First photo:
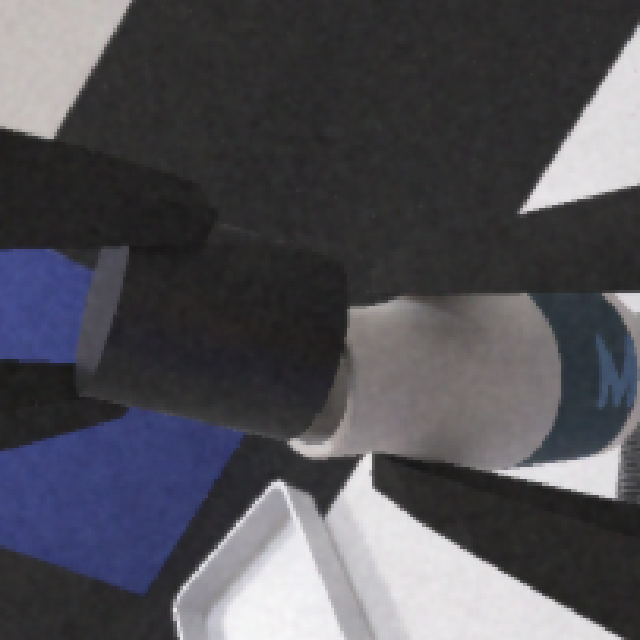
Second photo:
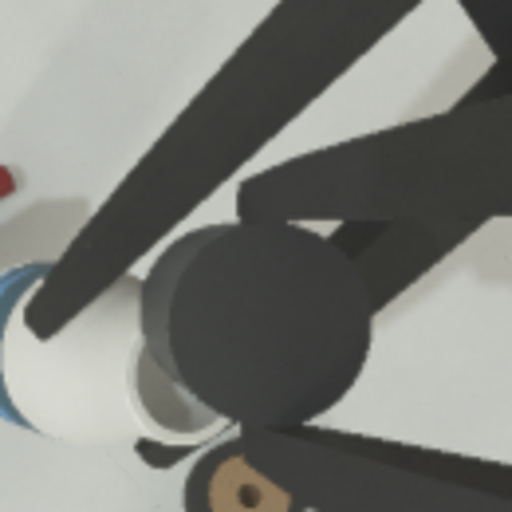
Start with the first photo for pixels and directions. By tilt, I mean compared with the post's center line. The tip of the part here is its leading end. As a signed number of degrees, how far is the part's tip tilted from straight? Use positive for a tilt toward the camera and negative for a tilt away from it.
+15°

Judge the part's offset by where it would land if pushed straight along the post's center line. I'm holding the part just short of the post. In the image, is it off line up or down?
up

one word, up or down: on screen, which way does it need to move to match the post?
down

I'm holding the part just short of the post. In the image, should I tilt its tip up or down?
Up

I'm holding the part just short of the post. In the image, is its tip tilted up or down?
Down

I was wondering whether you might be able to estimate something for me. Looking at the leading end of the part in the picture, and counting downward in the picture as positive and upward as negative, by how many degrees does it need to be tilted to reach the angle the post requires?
-15°

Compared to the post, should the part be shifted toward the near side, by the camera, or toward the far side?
Toward the far side, 10 mm.

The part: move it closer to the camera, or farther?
Farther
